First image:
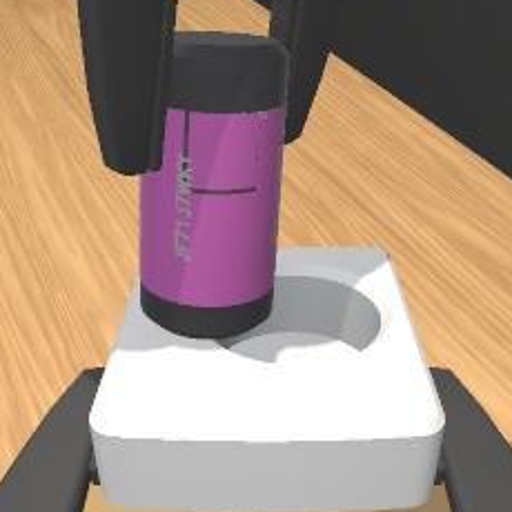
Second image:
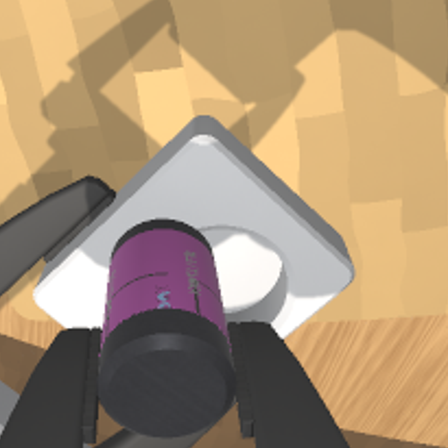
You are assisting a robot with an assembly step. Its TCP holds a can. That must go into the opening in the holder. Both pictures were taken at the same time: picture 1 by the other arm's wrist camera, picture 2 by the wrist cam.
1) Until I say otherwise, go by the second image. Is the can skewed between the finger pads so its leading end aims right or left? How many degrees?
0°

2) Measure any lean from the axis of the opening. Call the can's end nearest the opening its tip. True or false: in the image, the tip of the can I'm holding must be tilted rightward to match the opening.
True

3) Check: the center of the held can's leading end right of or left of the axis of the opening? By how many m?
left, 0.0147 m

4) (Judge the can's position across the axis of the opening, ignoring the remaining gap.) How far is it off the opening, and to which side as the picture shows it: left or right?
14.7 mm to the left

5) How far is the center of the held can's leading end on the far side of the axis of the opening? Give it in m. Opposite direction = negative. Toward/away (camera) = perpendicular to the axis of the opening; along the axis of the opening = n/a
-0.0089
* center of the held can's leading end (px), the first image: (206, 311)
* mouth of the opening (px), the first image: (294, 308)
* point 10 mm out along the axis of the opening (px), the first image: (295, 263)
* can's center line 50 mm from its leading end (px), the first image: (215, 48)
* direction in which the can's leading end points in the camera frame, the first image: [-0.06, 0.98, 0.21]
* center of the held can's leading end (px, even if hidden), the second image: (162, 261)
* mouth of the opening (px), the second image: (220, 293)
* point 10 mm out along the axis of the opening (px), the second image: (220, 314)
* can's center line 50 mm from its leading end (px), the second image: (166, 389)
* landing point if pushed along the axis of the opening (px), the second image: (162, 259)
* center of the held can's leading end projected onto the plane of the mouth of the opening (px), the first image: (206, 316)
